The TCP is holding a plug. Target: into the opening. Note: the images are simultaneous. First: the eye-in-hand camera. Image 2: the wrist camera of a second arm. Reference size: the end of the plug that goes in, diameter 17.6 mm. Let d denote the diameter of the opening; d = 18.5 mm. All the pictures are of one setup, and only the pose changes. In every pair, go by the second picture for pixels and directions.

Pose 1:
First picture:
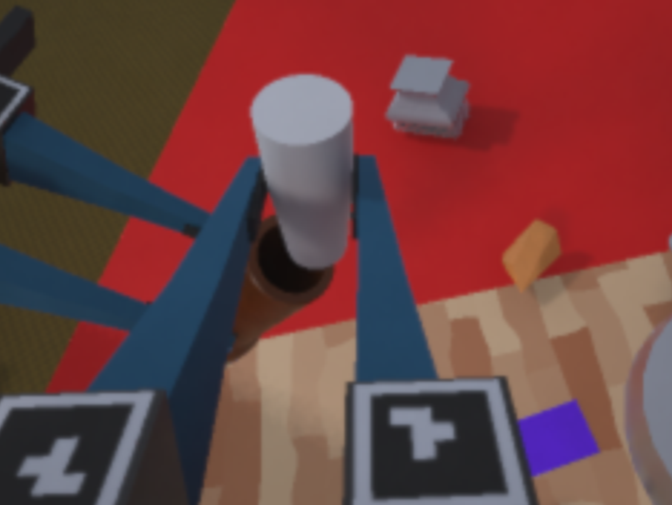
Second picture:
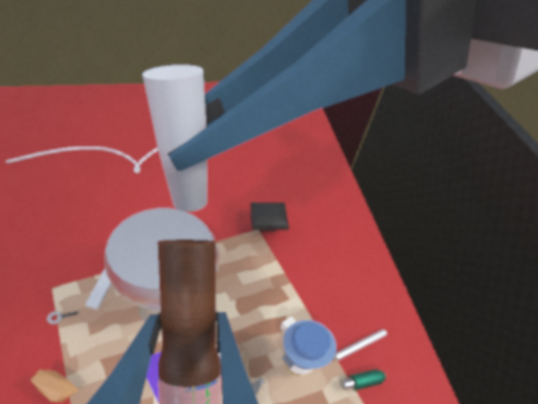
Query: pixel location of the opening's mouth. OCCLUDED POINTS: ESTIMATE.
(186, 241)
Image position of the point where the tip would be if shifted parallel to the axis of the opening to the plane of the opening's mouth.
(190, 241)

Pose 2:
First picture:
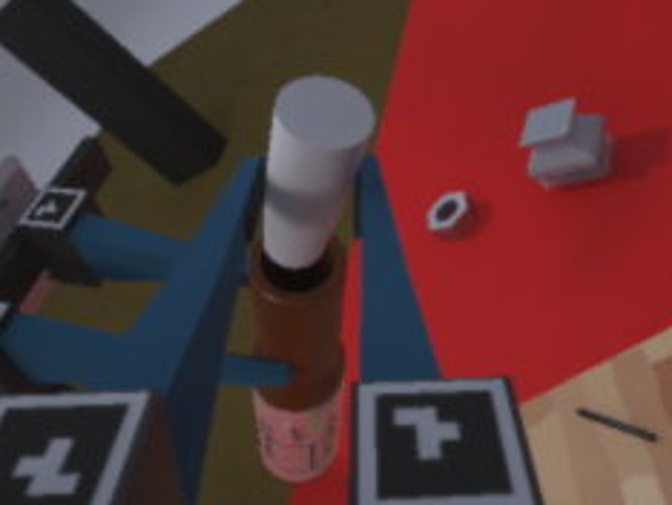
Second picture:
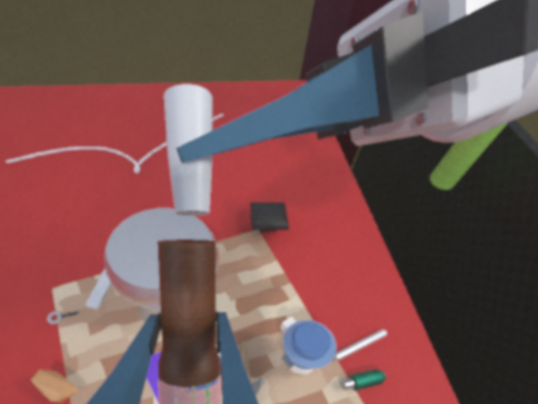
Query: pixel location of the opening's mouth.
(186, 241)
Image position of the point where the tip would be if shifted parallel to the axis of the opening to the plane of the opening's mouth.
(192, 241)
